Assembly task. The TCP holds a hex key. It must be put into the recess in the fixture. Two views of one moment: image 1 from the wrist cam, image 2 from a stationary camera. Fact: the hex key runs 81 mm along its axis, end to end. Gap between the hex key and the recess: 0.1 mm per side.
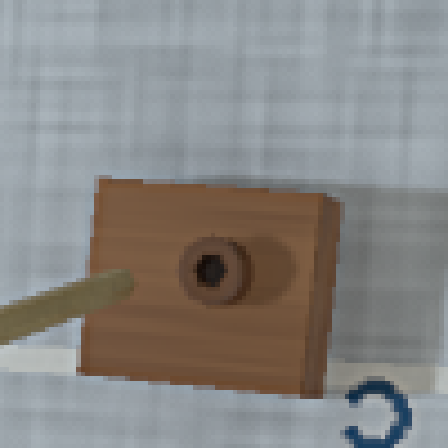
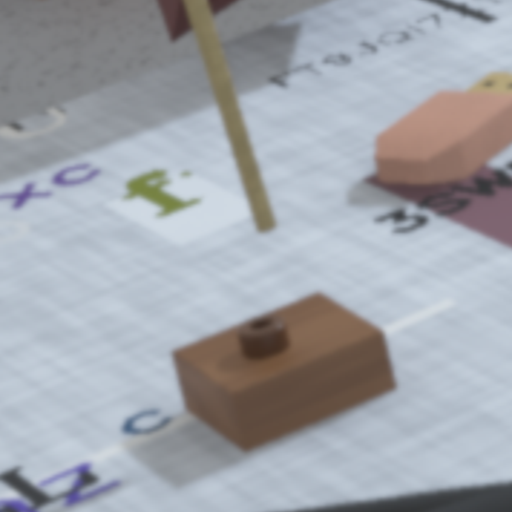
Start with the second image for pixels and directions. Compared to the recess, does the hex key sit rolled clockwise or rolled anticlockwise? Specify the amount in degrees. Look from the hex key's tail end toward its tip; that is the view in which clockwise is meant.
Hard to tell from this view: somewhere between 10° clockwise and 23° anticlockwise. I'd look again from closer, or from another side.
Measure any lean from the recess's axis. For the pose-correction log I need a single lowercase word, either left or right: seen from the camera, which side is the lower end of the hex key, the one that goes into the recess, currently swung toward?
right
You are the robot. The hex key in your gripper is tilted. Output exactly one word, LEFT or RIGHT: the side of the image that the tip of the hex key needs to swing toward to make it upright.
LEFT
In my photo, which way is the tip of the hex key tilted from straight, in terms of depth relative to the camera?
Toward the camera
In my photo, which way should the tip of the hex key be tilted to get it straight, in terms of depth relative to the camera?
Away from the camera
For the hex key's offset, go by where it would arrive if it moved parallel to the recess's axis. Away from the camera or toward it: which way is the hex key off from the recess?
away
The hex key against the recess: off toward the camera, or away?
away
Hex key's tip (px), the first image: (121, 283)
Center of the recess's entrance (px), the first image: (209, 270)
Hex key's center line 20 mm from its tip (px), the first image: (56, 306)
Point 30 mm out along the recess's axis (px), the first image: (125, 248)
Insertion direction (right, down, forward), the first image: [0.35, 0.04, 0.94]
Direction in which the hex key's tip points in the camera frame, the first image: [0.36, -0.14, 0.92]
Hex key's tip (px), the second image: (267, 229)
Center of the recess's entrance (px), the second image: (260, 323)
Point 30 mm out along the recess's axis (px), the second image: (215, 141)
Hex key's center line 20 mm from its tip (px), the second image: (228, 104)
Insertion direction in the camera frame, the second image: [0.18, 0.92, 0.34]
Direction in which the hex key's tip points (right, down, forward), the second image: [0.27, 0.94, 0.19]
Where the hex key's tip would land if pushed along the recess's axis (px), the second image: (285, 305)
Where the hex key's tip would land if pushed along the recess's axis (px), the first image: (157, 291)
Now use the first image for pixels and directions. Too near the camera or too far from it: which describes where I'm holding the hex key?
Too far from it.
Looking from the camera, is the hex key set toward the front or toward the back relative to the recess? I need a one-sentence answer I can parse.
It is set toward the back.
